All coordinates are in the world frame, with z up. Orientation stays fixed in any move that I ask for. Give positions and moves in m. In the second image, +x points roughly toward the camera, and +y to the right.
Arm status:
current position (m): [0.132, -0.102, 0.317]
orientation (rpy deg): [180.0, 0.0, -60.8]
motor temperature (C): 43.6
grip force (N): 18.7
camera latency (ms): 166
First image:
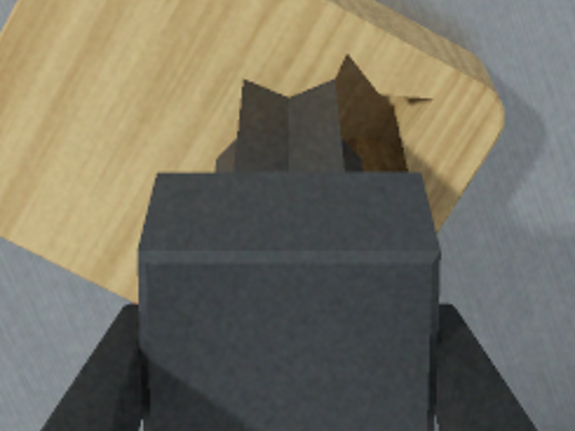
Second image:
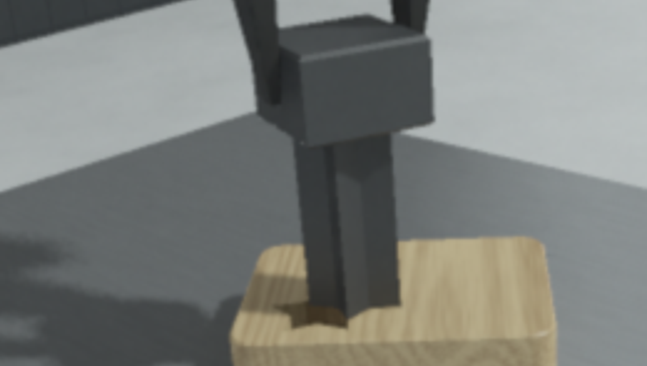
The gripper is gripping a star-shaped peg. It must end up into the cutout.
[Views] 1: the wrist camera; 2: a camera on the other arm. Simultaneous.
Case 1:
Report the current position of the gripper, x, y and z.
[0.132, -0.102, 0.317]
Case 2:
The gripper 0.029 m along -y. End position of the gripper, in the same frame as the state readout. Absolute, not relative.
[0.132, -0.131, 0.317]
